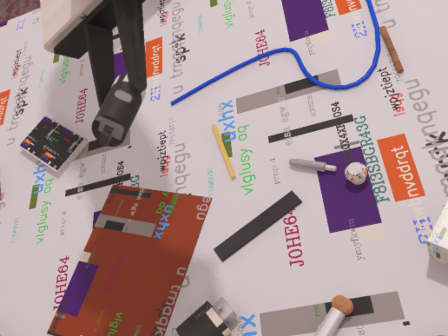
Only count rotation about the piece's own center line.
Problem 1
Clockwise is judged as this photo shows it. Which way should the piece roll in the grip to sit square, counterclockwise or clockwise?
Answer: Clockwise
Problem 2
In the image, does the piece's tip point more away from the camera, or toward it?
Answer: Toward
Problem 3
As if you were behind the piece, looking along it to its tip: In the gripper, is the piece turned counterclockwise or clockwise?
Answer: Clockwise
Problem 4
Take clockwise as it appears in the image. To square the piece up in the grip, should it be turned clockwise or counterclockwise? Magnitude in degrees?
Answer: Clockwise, 24.7°
